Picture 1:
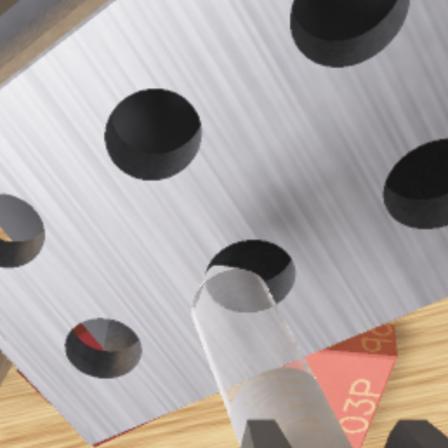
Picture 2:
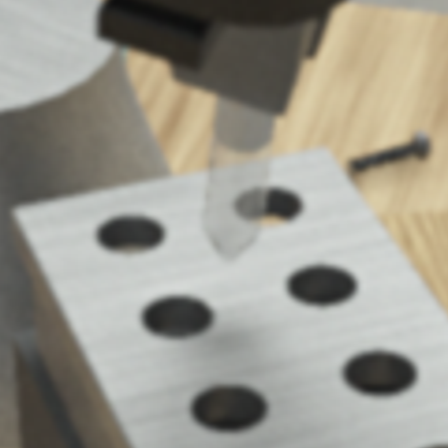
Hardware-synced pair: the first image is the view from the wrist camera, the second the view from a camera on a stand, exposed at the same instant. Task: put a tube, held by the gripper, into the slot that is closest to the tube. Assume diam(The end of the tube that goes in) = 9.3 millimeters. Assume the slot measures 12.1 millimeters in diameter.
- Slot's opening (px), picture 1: [249, 277]
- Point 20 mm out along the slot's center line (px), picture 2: [174, 213]
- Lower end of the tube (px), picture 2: [227, 258]
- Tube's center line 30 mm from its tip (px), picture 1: [275, 405]
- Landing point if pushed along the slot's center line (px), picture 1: [219, 231]
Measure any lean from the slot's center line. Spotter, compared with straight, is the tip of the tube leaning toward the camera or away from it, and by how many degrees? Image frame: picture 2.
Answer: Away from the camera, 15°
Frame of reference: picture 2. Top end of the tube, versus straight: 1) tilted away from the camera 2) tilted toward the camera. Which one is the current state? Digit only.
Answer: 2
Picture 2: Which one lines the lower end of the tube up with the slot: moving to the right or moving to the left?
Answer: Left
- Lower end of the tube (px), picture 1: [216, 273]
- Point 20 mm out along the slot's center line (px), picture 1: [245, 372]
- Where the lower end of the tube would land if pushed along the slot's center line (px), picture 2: [228, 306]
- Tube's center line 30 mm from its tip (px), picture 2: [243, 131]
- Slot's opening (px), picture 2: [177, 316]
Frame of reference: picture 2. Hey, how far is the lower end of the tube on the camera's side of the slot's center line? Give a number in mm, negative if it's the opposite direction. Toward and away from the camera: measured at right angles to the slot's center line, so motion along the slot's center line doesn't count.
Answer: -2.5
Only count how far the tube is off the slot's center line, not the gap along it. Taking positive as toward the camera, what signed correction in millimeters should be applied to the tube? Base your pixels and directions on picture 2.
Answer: +2.5 mm
